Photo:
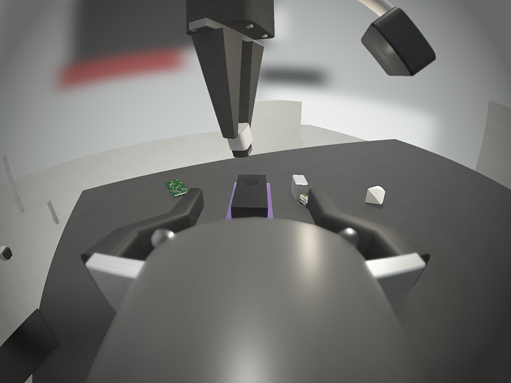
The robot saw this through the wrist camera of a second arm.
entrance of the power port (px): (251, 181)

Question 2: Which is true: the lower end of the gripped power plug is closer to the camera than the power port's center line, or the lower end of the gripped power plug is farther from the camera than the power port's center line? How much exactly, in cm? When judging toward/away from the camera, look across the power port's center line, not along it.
Hard to tell from this view: somewhere between 0.80 cm closer and 0.30 cm farther. I'd look again from closer, or from another side.
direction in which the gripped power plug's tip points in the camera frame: [0.18, 0.71, 0.68]
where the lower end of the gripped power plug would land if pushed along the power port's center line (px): (244, 181)
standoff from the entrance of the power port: 2.92 cm

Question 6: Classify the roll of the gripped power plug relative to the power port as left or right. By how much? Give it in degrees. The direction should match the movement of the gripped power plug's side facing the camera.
Hard to tell from this view: somewhere between 42.0 deg left and 14.0 deg left. A closer look or another angle would help.

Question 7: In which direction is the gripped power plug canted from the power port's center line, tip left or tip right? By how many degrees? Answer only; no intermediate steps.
right, 11.7 deg

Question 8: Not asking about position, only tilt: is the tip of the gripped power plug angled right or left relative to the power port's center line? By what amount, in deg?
right, 11.7 deg

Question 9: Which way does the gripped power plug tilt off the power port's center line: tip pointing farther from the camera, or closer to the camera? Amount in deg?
farther, 16.4 deg

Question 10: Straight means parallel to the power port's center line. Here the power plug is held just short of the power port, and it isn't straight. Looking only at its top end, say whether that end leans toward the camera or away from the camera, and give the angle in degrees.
Toward the camera, 16.4°
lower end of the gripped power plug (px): (243, 152)
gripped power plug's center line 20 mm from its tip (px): (238, 134)
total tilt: 20.1 deg
